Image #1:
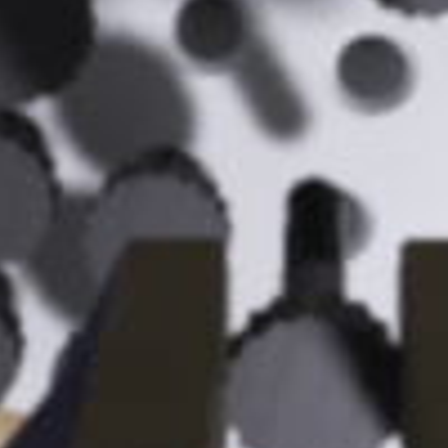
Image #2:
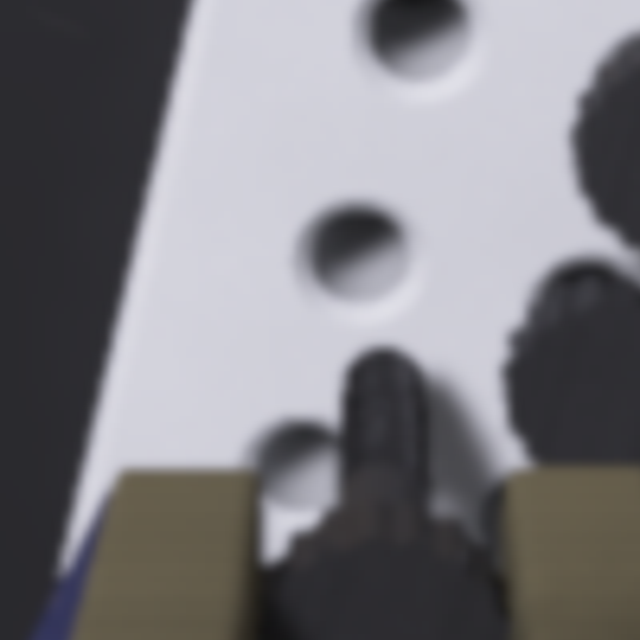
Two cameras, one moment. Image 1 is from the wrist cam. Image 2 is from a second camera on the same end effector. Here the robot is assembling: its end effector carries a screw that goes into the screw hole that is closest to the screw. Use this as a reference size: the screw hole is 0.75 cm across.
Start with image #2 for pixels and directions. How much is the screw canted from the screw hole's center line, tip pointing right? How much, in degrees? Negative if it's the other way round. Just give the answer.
0
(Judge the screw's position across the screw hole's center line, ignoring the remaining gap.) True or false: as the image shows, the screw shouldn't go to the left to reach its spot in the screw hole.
False
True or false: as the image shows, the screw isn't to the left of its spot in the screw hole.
True
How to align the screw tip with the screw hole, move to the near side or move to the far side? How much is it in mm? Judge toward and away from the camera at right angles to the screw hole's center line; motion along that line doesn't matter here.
Near side, 6 mm
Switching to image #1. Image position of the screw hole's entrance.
x=329, y=222
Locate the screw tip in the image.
x=313, y=201
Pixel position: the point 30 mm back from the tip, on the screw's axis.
x=313, y=342
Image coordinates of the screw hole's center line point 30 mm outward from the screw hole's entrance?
x=330, y=353
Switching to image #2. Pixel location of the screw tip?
x=383, y=382
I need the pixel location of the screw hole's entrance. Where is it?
x=360, y=262
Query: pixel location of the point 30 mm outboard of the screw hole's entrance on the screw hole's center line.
x=358, y=431
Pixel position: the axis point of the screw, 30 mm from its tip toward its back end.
x=383, y=577
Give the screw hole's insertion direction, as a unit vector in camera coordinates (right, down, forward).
[-0.01, -0.31, 0.95]
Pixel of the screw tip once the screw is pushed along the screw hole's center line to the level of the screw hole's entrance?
x=382, y=337
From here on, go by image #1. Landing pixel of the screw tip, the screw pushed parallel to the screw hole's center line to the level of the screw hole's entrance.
x=314, y=171
